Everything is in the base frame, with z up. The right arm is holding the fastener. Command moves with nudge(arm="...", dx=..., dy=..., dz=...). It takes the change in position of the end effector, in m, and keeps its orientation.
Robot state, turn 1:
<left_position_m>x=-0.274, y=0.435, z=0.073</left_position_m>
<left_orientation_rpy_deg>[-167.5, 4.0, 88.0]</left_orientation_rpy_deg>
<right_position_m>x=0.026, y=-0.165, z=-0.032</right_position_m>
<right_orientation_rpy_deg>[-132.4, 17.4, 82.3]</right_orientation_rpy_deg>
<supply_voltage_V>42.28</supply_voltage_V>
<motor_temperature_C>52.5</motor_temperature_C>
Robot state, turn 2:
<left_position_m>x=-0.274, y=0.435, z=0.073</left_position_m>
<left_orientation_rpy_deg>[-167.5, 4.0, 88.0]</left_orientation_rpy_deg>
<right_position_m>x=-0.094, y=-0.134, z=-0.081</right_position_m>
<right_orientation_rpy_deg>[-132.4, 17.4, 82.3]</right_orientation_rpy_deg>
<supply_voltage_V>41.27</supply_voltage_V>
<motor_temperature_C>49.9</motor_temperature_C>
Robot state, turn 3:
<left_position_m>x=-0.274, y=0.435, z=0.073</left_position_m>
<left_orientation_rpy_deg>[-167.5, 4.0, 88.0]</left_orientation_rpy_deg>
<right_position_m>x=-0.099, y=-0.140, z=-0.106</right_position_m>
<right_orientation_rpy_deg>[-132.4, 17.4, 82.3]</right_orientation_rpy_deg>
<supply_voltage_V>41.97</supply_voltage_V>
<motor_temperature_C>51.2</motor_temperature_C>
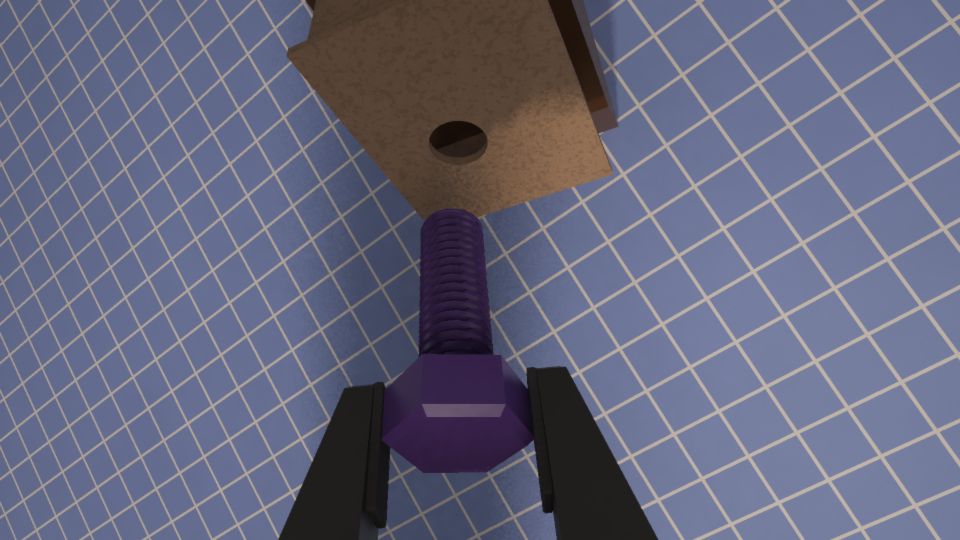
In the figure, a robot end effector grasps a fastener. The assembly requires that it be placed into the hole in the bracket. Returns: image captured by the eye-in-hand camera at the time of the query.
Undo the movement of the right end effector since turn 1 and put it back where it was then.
nudge(arm="right", dx=0.125, dy=-0.025, dz=0.074)

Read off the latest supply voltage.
41.97 V

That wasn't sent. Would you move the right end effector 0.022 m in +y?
nudge(arm="right", dx=0.000, dy=0.022, dz=0.000)
